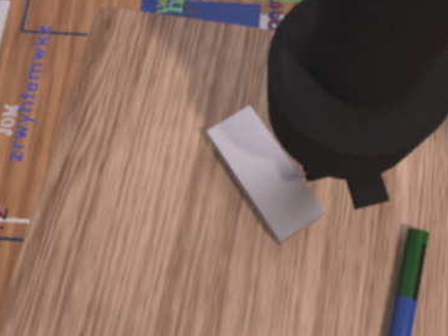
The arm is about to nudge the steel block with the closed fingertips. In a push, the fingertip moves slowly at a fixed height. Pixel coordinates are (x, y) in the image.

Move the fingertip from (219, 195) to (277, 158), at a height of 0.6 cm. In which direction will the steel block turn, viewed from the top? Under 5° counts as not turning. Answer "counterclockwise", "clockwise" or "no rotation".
clockwise
